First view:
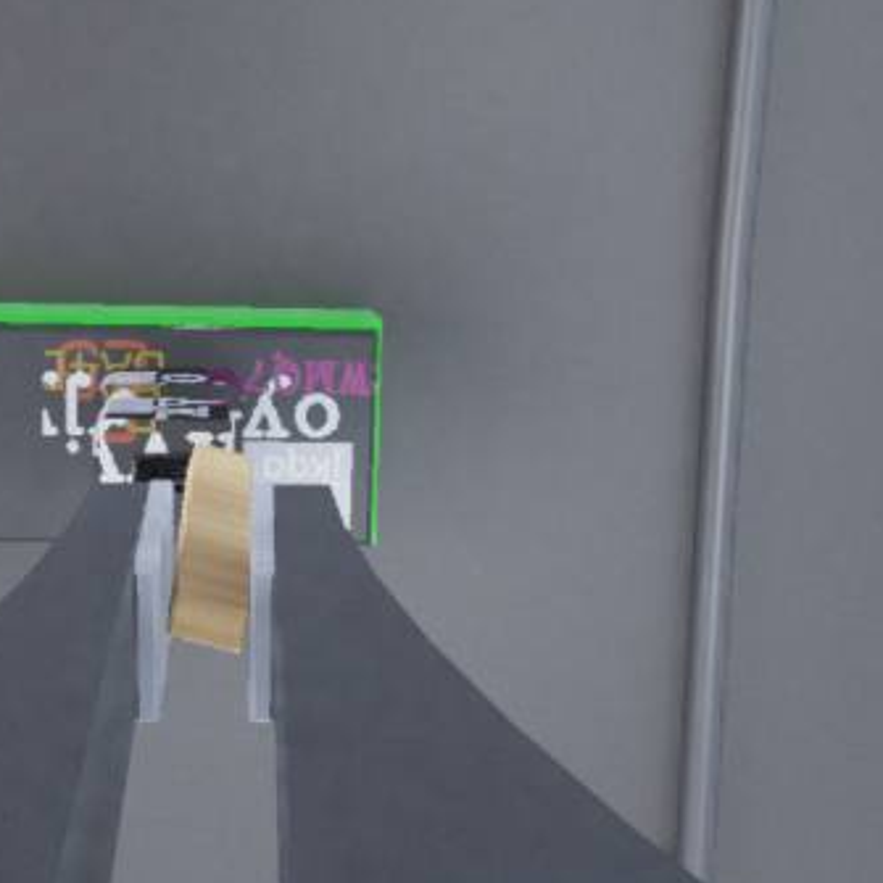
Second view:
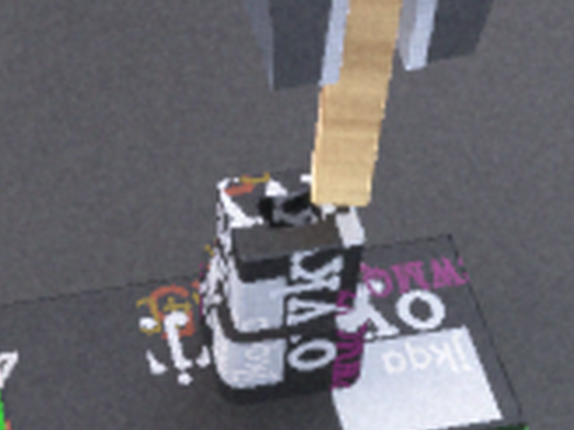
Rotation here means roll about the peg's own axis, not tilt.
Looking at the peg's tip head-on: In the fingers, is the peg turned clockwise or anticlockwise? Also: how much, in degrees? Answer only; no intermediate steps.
Anticlockwise, 15°
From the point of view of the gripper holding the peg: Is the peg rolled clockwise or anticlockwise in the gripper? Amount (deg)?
Clockwise, 15°
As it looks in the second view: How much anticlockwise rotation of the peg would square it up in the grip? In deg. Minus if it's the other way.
+15
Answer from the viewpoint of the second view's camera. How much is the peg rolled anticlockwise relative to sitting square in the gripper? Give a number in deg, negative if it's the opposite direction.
-15
